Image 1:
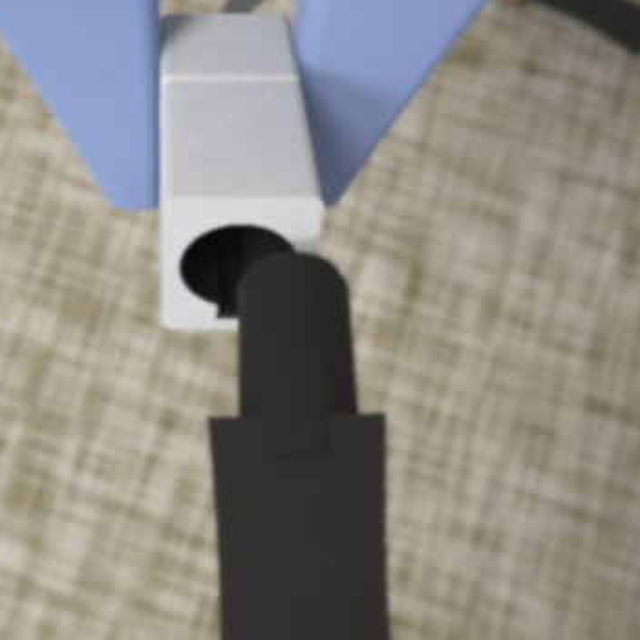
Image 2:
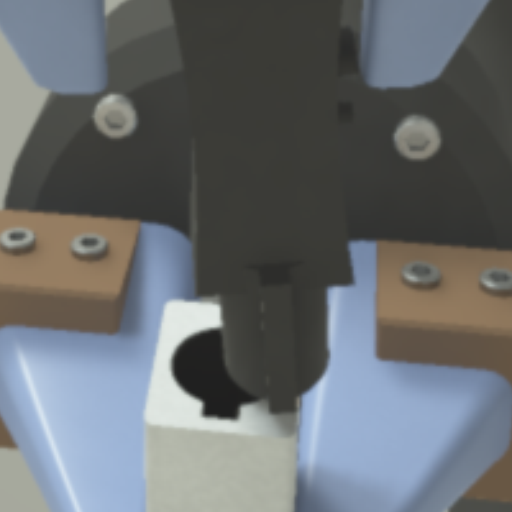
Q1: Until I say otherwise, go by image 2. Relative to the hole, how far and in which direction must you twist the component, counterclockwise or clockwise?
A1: Twist it 9° clockwise.
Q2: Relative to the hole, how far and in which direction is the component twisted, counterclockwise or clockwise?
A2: It's twisted 9° counterclockwise.
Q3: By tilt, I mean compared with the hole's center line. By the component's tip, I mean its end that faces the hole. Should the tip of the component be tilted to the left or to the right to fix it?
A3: The tip should be tilted to the left.
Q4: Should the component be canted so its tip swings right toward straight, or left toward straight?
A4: Left
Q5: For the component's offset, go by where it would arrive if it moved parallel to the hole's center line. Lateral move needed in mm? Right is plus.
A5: -4 mm
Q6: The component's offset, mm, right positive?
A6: 4 mm
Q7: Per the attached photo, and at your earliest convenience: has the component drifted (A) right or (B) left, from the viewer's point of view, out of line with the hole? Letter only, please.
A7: A
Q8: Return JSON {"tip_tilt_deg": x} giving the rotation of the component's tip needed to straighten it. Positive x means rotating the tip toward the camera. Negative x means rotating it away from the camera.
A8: {"tip_tilt_deg": 9}
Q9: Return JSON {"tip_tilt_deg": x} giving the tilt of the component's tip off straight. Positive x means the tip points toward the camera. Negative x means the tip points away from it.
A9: {"tip_tilt_deg": -9}
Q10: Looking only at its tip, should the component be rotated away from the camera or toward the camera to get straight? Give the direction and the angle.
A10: Toward the camera, 9°
